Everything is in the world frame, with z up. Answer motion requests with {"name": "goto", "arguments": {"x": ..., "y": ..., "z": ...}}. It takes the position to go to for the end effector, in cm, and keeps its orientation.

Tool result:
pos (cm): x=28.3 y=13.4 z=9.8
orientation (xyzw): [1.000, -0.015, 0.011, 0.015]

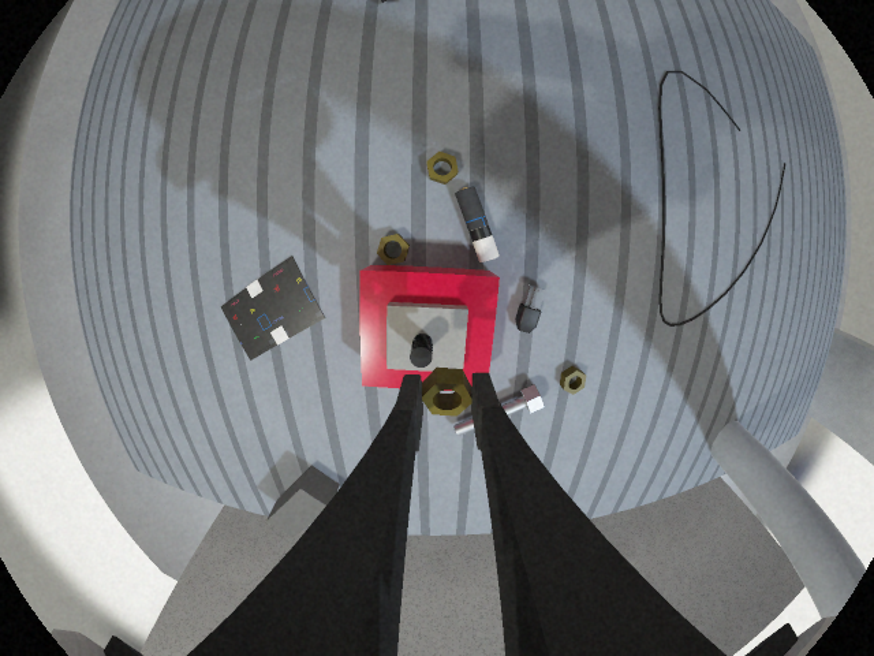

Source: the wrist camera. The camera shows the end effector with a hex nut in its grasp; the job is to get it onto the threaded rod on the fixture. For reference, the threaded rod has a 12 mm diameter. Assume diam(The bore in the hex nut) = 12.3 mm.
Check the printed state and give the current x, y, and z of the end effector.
x=28.3 y=13.4 z=9.8
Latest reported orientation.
[1.000, -0.015, 0.011, 0.015]
